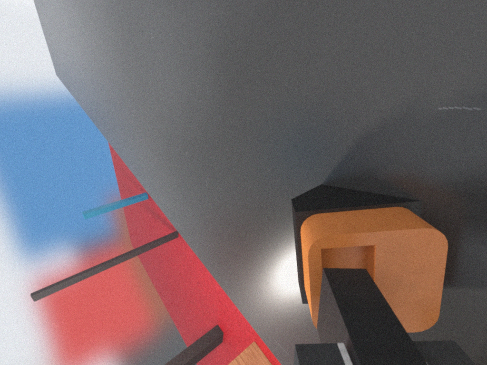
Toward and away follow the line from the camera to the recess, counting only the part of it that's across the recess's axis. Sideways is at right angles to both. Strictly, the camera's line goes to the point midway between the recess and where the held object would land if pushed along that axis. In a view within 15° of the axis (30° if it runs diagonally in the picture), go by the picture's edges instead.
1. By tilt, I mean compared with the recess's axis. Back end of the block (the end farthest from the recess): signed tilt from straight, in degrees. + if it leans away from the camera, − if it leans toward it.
2°
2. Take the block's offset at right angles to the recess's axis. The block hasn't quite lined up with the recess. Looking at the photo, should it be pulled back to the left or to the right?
It should be pulled back to the right.
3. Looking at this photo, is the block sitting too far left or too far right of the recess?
It's sitting too far left.
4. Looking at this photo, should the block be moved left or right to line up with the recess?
It should be moved right.
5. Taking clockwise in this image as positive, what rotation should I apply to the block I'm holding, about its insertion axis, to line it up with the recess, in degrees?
-7°
